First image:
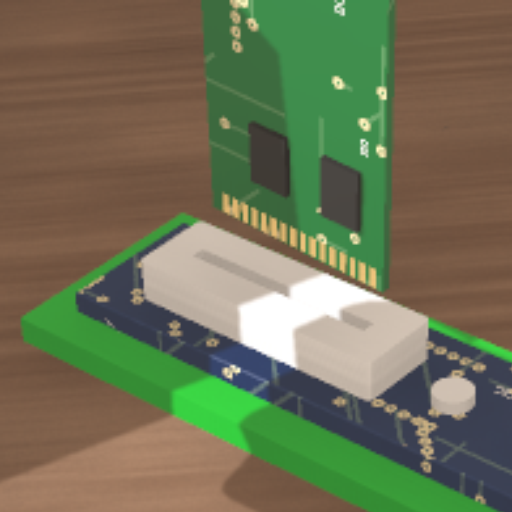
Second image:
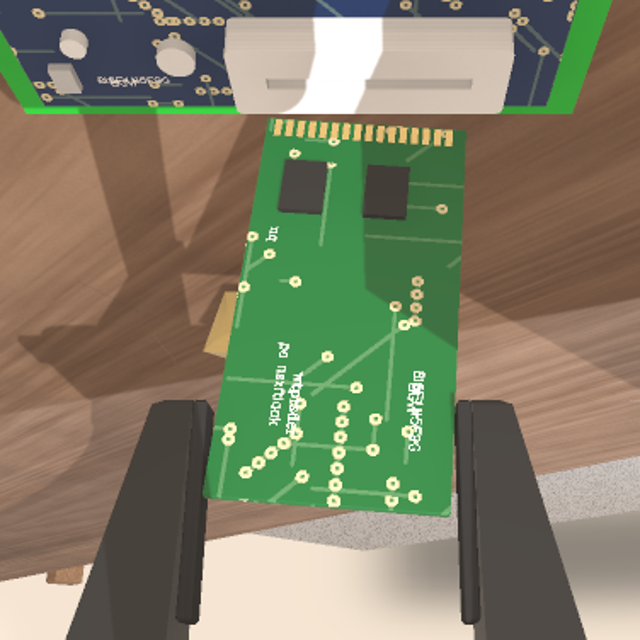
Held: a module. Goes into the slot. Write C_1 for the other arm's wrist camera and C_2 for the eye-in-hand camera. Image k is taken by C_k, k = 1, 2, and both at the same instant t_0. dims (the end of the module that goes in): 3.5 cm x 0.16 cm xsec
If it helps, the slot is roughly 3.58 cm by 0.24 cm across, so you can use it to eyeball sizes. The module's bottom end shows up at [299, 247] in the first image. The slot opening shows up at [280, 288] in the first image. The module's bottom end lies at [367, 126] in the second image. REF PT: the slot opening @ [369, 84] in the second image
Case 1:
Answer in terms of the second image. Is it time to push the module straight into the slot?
No. Swing the module's back end 5° right and 5° away from the camera, pivoting on its leading end. Move the module 4.2 mm towards the camera. Then guide it straight in.
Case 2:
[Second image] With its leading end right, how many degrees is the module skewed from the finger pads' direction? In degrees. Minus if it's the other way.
5
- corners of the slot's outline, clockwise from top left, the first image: [192, 255], [202, 249], [373, 323], [363, 330]
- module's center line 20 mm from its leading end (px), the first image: [297, 139]
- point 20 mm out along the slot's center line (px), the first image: [276, 175]
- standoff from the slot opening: 5.5 mm
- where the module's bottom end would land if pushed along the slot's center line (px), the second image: [367, 101]
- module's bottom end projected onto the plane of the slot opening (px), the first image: [300, 277]
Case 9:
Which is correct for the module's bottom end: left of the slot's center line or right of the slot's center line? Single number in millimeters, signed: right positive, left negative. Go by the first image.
3.1
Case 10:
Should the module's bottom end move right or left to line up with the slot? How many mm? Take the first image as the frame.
3.1 mm left
